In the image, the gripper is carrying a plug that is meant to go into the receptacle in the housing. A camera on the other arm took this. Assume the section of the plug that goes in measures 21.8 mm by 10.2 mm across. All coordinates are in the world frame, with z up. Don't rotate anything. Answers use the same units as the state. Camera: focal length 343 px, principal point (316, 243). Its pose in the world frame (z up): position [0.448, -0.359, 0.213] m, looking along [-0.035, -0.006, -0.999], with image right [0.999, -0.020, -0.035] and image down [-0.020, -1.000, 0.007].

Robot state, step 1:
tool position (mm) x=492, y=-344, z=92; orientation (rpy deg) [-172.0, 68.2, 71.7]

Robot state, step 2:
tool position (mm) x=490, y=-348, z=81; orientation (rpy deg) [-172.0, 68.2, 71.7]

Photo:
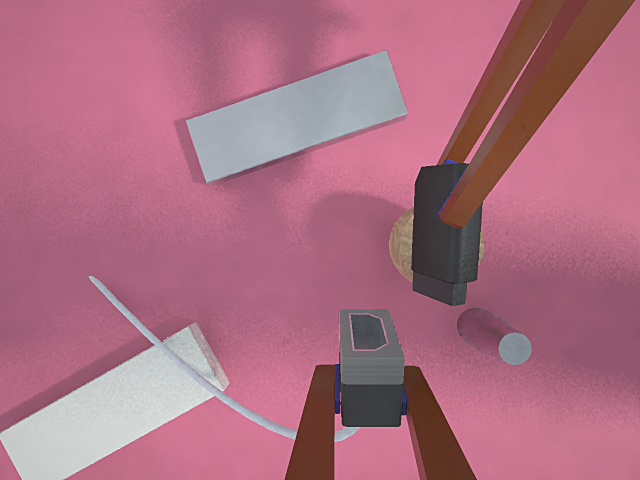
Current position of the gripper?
x=490, y=-348, z=81

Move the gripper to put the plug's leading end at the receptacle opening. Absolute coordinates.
x=460, y=-357, z=96

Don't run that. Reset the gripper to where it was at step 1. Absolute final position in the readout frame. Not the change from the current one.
x=492, y=-344, z=92
